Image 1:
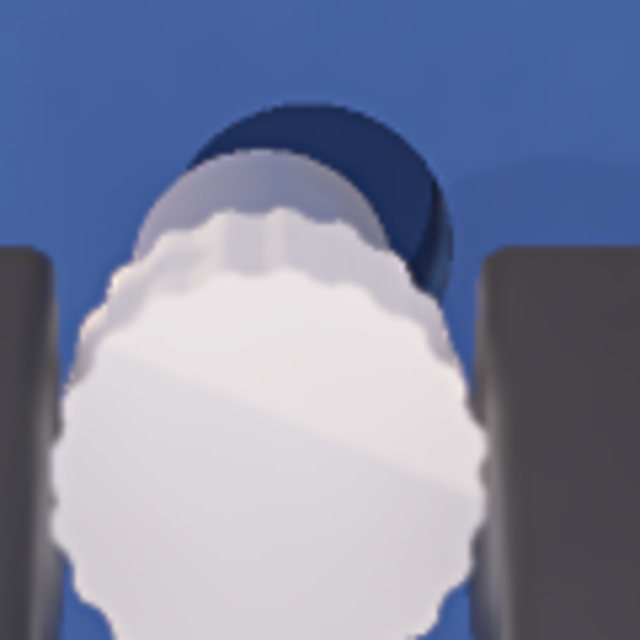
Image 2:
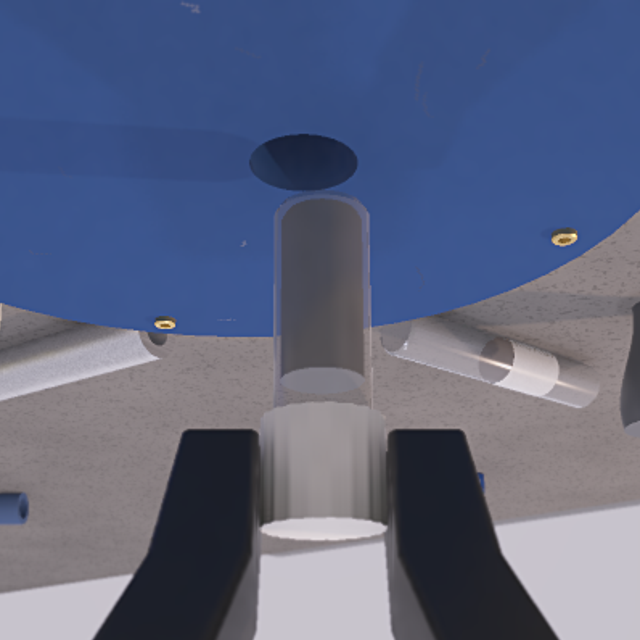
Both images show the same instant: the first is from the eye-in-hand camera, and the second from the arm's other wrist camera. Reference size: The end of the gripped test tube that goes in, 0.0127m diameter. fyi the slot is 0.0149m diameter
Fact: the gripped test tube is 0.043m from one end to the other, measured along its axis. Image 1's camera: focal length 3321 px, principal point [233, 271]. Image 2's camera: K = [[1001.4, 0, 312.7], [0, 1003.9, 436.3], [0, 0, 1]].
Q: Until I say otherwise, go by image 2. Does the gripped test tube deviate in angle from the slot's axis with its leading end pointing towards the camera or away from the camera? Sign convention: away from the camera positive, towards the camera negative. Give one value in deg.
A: -0.1
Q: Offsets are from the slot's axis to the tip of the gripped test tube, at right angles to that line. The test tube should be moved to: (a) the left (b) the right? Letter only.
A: a
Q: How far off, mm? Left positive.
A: -2.4 mm
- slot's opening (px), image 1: [308, 247]
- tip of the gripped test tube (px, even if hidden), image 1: [261, 275]
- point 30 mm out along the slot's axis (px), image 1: [322, 367]
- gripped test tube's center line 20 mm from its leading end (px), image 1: [264, 357]
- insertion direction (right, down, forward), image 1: [0.00, -0.18, 0.98]
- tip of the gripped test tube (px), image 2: [321, 211]
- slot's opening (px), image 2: [303, 164]
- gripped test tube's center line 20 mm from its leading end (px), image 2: [322, 351]
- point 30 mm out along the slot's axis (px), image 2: [303, 372]
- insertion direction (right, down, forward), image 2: [0.00, -0.96, 0.26]
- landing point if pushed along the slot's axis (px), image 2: [321, 163]
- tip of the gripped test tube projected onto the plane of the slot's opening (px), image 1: [260, 250]
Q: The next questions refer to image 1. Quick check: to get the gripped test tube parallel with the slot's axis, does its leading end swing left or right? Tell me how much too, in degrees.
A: 0.1 degrees left
